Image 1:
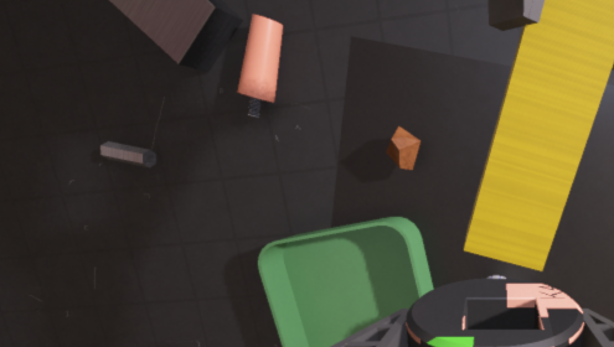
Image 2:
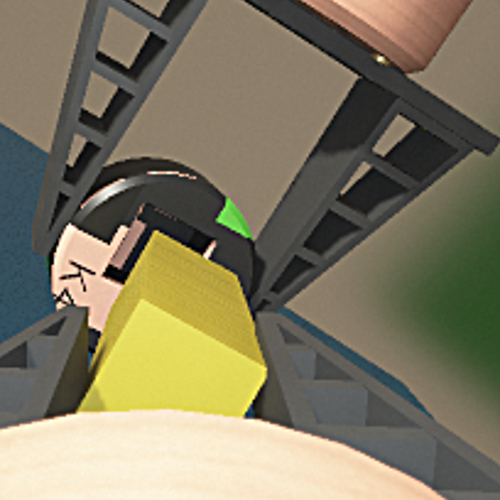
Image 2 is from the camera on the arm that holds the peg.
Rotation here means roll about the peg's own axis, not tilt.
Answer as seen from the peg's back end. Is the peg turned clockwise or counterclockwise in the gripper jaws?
Clockwise
